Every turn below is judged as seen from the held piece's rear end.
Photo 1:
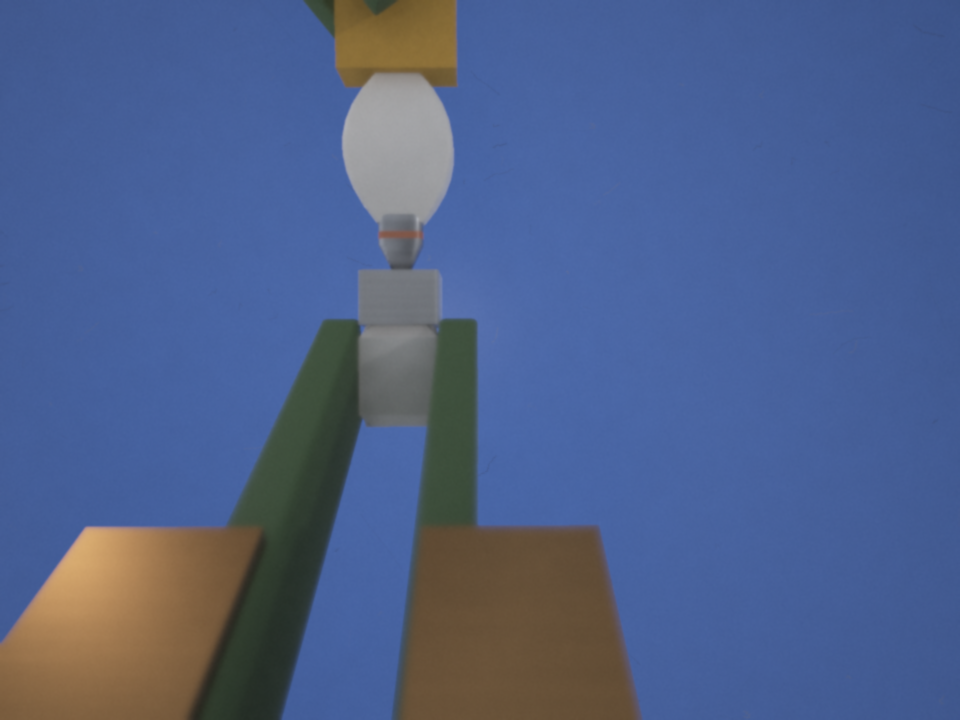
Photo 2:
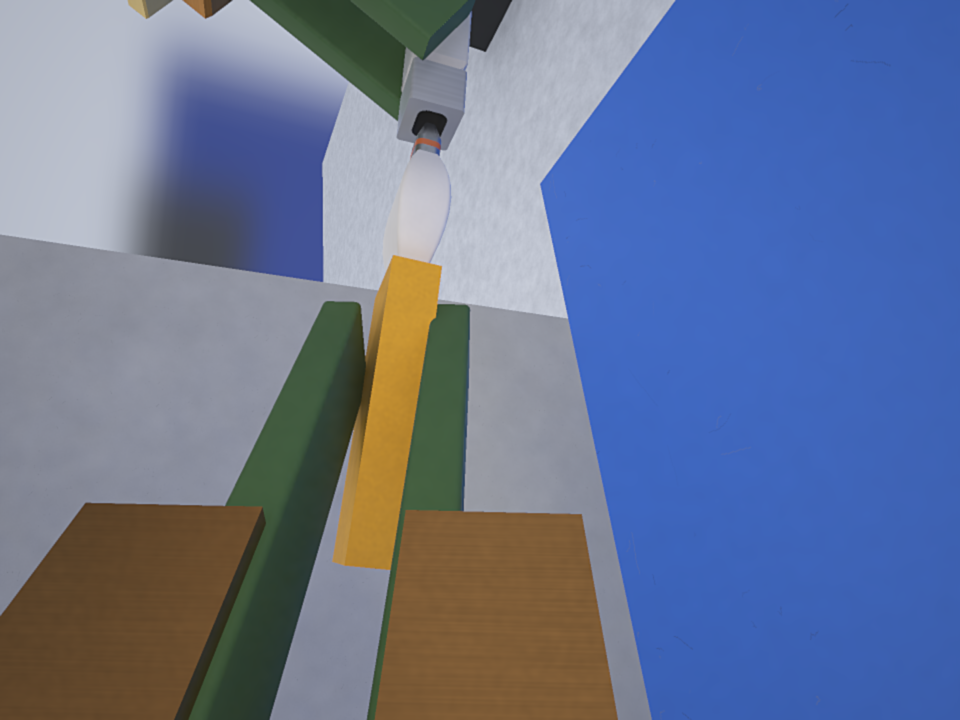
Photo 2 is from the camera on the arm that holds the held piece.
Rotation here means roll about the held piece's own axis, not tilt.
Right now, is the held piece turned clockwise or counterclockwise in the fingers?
clockwise
